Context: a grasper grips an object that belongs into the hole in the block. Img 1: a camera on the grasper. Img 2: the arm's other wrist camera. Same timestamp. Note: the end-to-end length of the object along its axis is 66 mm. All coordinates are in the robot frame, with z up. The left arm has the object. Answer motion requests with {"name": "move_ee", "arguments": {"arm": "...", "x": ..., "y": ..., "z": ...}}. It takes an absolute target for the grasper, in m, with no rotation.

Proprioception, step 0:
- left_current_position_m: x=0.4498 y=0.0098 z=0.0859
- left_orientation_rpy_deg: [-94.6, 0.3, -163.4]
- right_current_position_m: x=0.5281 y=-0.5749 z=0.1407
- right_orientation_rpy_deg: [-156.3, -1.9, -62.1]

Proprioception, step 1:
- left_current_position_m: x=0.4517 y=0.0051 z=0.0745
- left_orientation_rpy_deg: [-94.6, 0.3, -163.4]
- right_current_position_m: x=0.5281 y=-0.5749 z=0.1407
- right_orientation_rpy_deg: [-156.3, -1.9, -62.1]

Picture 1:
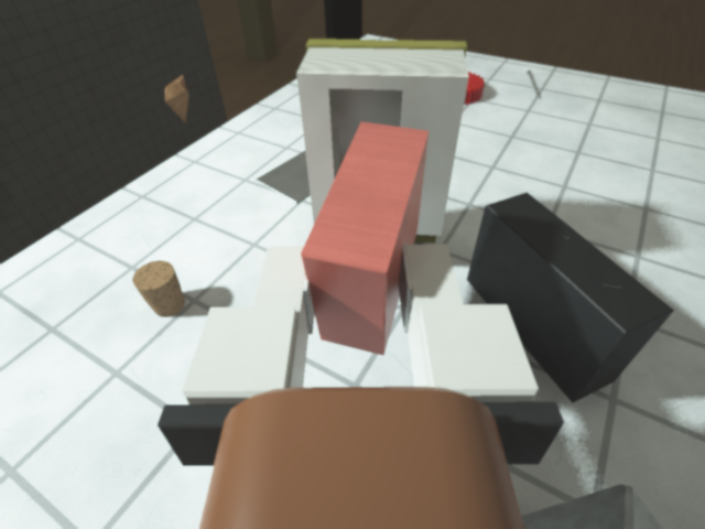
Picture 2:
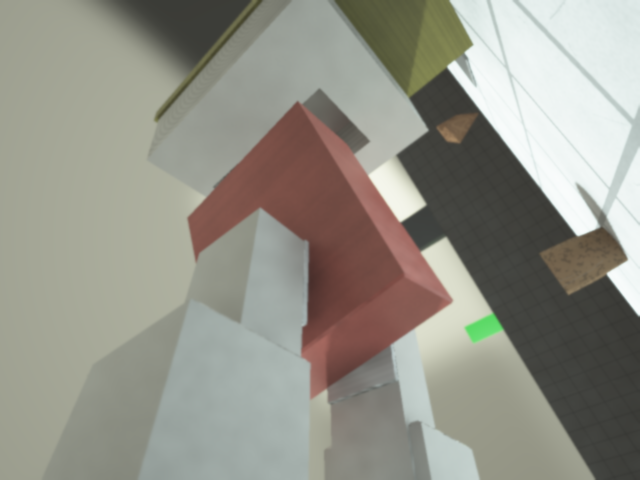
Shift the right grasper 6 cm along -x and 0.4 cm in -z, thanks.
{"name": "move_ee", "arguments": {"arm": "right", "x": 0.4681, "y": -0.5749, "z": 0.1367}}
